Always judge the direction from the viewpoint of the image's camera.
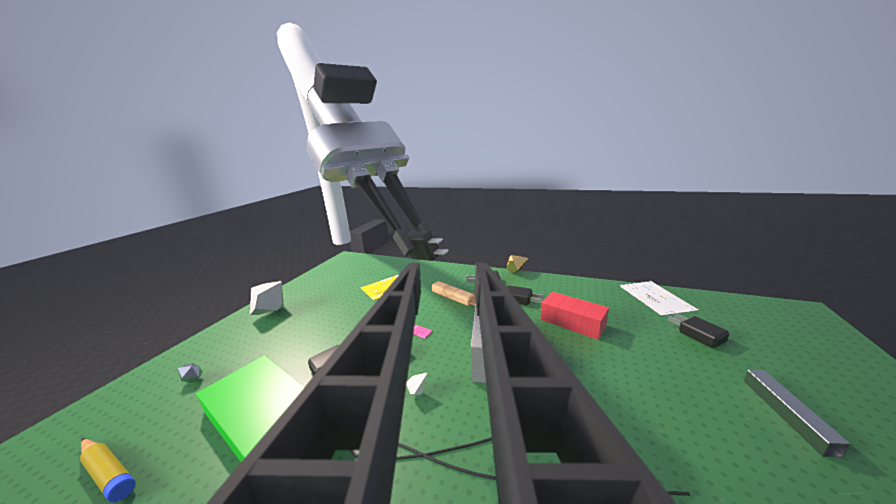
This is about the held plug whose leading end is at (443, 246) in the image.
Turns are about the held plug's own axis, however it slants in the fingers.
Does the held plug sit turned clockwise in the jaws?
no
